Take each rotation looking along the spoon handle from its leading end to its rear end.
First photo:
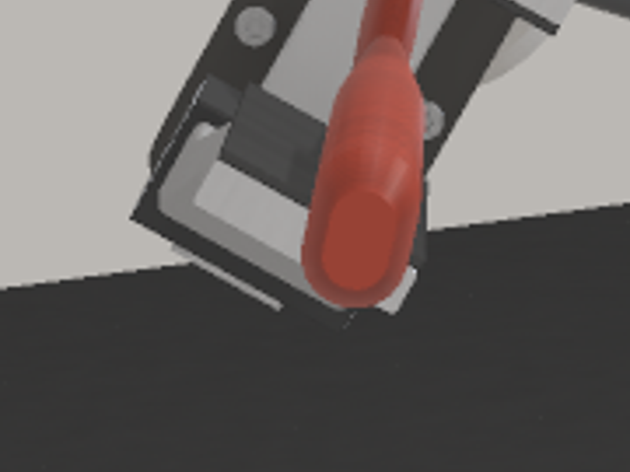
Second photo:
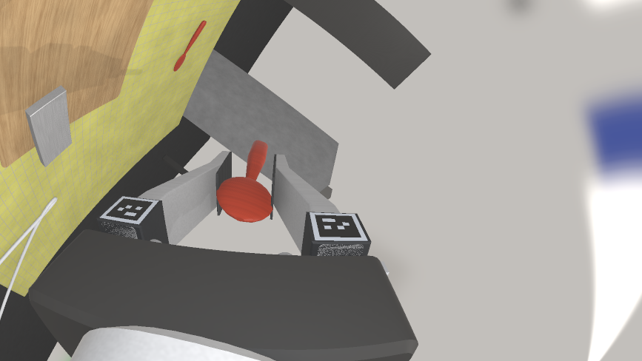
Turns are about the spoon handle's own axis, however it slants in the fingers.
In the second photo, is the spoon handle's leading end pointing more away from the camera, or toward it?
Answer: away
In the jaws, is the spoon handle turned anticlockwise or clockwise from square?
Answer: anticlockwise
